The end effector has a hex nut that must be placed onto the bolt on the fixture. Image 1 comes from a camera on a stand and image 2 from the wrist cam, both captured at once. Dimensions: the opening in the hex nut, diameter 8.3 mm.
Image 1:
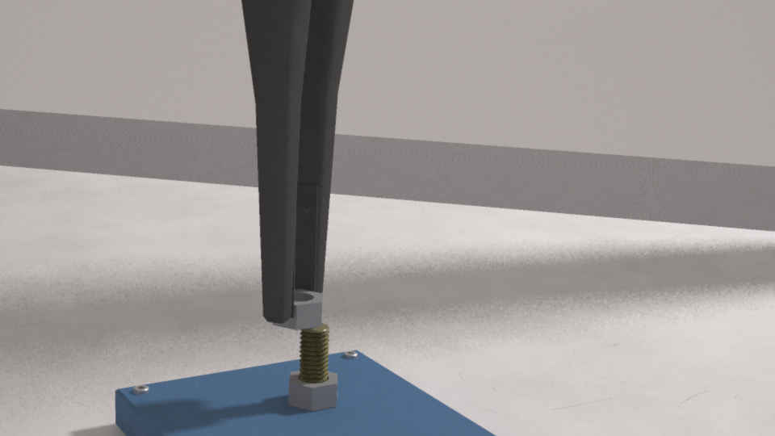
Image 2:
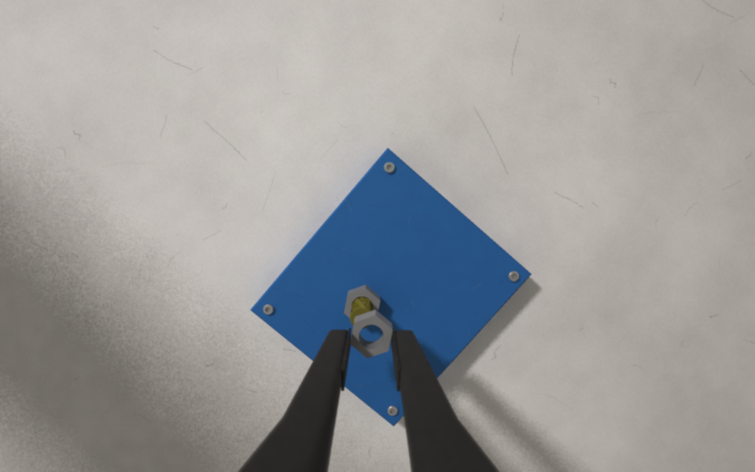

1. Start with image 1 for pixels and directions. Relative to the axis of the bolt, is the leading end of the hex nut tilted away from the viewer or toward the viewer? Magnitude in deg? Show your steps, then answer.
If it were straight, the hex nut would be seen about 72° from end-on
It's seen about 72° from end-on
Its rear end leans 72 - 72 = 0°
Final answer: 0°
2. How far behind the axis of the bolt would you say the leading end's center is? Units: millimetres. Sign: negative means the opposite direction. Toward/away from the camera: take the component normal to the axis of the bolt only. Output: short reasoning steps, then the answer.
Image 1: leading end at (297, 321), bolt at (314, 326)
Image 2: leading end at (371, 330), bolt at (360, 318)
Let g be the gap along the axis, d the offset away from image 1's camera, and s the offset to the right in image 1
s ≈ -4.6 mm
In image 1 it looks 1.1 mm out along the axis: 0.95 g + 0.32 d = 1.1
In image 2 it looks 4.0 mm across the axis (right is positive): -0.89 d - 0.46 s = 4.0
Solving: g = 1.9 mm, d = -2.1 mm
Final answer: -2.1
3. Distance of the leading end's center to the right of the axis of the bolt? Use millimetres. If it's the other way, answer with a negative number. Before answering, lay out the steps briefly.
Leading end at (297, 321), bolt at (314, 326)
Gap along the axis ≈ 1.9 mm
Pushed straight on, it lands at (297, 328)
Its miss has a component of 17.3 px to the left
Scale that way ≈ 3.78 px/mm
Offset = 17.3 / 3.78 = 4.6 mm
Final answer: -4.6
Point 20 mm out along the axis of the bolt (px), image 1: (316, 253)
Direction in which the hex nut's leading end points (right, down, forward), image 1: [-0.04, 0.97, 0.22]
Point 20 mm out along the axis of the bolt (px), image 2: (359, 338)
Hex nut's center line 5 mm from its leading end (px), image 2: (371, 335)
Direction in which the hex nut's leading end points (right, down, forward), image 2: [-0.01, -0.10, 0.99]
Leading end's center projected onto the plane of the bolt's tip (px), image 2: (371, 328)
